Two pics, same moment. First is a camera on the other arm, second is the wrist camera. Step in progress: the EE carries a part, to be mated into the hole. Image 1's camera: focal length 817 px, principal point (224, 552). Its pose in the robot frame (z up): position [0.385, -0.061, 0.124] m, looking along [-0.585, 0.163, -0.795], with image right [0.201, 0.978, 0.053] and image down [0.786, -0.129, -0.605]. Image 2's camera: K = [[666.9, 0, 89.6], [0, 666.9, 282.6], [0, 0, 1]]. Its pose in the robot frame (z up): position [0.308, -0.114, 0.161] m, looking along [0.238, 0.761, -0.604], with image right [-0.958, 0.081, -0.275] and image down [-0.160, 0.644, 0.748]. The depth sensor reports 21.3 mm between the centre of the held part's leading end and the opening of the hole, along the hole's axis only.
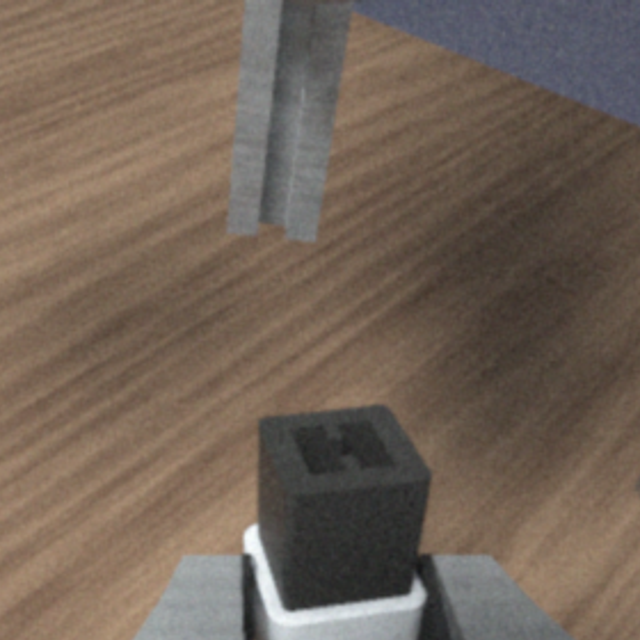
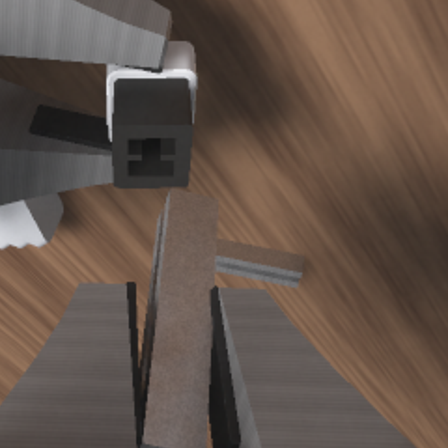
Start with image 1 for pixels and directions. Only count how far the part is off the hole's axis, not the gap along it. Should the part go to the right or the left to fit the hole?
It should go to the right.

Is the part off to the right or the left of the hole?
It's off to the left.

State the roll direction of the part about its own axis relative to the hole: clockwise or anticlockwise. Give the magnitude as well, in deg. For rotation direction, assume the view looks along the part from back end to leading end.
14° clockwise

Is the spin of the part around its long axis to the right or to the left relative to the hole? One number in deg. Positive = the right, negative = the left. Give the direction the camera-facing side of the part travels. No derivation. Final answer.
-14

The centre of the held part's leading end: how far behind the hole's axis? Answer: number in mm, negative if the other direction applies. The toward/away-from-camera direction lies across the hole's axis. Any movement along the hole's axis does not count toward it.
3.4

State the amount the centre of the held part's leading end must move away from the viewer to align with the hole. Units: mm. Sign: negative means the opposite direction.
-3.4

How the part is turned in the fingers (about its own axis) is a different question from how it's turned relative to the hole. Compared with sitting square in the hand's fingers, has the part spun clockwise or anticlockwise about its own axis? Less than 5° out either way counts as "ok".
clockwise
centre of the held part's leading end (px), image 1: (272, 218)
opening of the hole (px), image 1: (341, 446)
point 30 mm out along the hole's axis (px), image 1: (368, 119)
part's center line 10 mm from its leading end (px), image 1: (286, 94)
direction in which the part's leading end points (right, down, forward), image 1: [-0.08, 0.70, 0.71]
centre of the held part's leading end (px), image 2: (187, 209)
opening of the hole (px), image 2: (151, 157)
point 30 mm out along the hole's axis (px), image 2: (152, 277)
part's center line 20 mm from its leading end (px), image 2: (178, 314)
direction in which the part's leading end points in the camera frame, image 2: [0.15, -0.79, 0.59]
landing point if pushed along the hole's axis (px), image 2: (182, 129)
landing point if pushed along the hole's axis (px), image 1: (268, 426)

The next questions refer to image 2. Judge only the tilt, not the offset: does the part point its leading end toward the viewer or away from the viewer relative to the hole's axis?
toward
